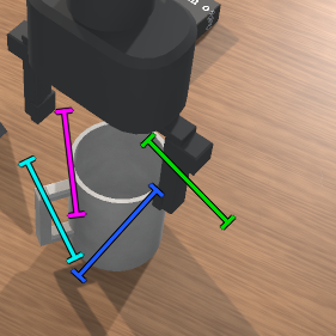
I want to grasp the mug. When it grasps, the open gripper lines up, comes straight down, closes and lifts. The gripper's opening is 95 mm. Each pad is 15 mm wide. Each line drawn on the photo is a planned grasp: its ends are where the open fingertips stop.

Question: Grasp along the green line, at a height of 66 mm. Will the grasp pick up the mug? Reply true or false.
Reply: false
